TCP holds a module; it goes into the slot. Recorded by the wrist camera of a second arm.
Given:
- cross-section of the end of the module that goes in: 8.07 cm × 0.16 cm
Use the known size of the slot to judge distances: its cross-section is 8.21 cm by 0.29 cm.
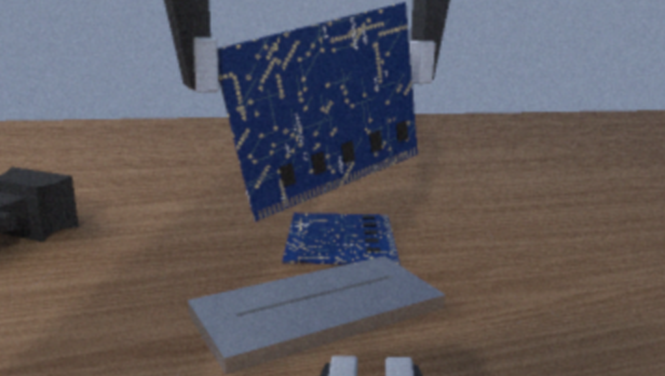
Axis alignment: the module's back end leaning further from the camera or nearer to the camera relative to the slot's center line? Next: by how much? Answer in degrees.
10° nearer

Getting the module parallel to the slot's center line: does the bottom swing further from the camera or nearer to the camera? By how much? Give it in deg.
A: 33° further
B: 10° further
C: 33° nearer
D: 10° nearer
D

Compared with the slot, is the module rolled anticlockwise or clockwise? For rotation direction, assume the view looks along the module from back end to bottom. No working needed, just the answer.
Anticlockwise

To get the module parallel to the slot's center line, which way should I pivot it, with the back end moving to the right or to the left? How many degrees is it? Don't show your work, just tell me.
9° right

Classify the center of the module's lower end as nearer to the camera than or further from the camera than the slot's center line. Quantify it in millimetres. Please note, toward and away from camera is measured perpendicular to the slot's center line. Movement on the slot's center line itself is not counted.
12.7 mm nearer

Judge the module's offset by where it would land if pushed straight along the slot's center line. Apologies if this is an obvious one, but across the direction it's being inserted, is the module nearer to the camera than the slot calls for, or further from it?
nearer
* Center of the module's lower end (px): (342, 185)
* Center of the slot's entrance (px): (320, 294)
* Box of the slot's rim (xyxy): [236, 275, 392, 316]
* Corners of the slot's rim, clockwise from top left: (236, 313), (389, 275), (392, 277), (238, 316)
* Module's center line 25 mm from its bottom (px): (333, 129)
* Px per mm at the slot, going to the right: 2.1
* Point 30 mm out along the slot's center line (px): (321, 234)
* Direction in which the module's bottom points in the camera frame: [0.12, 0.87, 0.47]
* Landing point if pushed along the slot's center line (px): (338, 307)
